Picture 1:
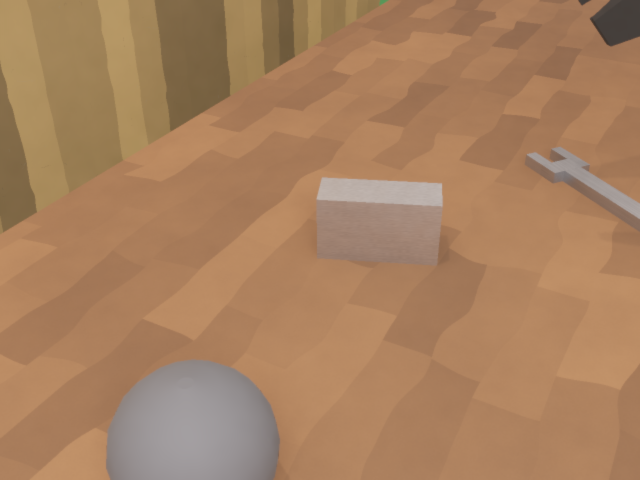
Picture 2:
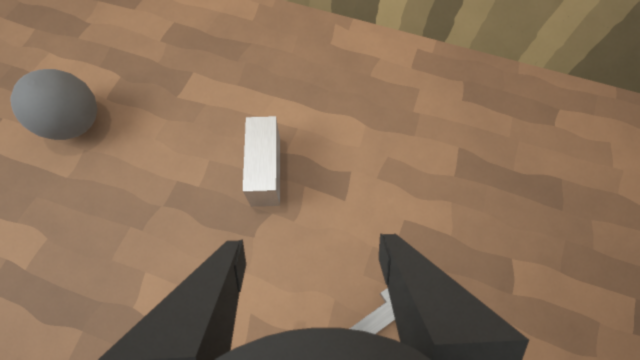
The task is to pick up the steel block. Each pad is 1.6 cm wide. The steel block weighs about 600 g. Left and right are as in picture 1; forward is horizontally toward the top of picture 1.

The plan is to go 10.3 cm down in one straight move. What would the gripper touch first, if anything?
Nothing
